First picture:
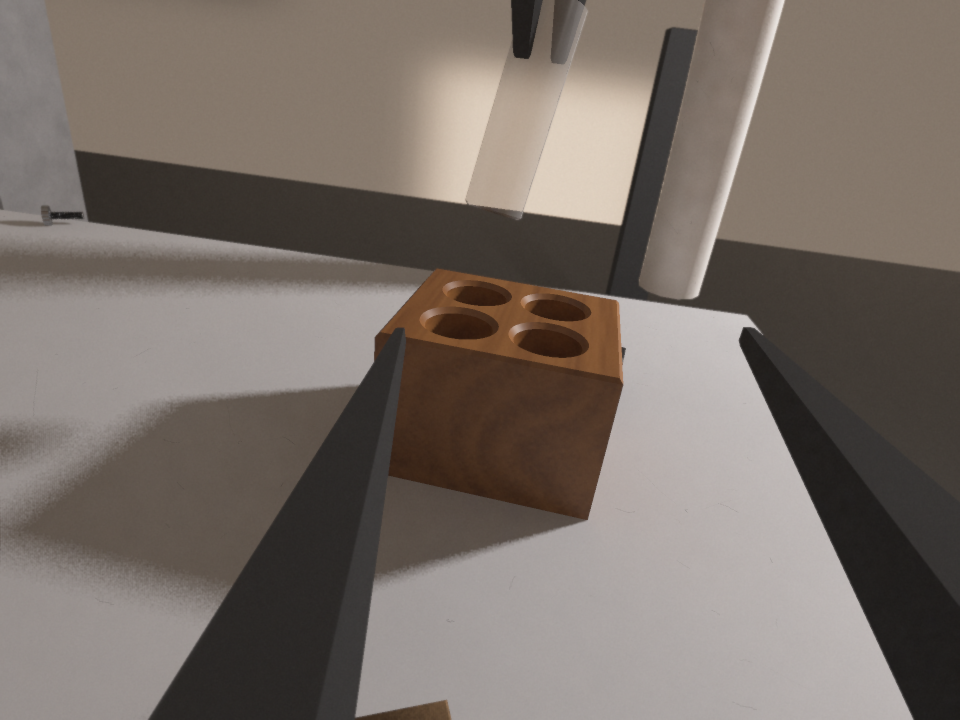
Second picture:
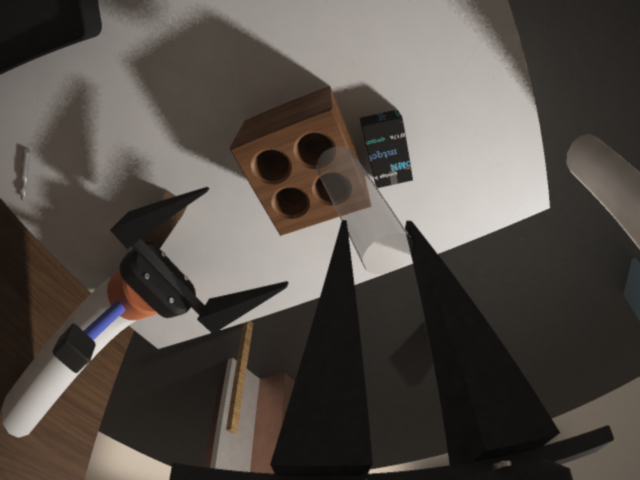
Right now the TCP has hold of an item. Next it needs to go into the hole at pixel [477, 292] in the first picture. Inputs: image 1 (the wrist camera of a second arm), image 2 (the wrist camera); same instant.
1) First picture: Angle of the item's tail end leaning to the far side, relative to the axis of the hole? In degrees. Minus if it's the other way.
11

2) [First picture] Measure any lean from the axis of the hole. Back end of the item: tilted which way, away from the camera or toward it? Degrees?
Away from the camera, 11°

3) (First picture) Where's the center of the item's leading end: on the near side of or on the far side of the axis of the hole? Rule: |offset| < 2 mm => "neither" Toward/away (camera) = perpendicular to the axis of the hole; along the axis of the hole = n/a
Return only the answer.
Far side

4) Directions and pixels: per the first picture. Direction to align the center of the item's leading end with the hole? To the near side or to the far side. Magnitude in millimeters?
Near side, 14 mm

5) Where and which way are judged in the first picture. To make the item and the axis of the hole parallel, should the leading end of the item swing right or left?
Right

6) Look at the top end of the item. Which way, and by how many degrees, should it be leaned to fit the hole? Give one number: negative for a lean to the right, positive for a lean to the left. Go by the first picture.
+10°
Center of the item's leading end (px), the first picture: [492, 211]
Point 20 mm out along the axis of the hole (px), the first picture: [482, 245]
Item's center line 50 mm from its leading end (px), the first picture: [531, 86]
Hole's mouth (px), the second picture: [314, 150]
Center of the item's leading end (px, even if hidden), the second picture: [335, 163]
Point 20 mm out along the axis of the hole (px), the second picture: [314, 163]
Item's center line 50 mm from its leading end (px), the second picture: [364, 213]
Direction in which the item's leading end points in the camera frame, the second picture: [-0.25, -0.65, 0.71]
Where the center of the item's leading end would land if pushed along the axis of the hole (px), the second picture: [334, 143]
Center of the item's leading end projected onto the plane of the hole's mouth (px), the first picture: [483, 281]

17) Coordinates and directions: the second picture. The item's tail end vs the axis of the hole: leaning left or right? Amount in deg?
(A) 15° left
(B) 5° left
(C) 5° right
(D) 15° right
D
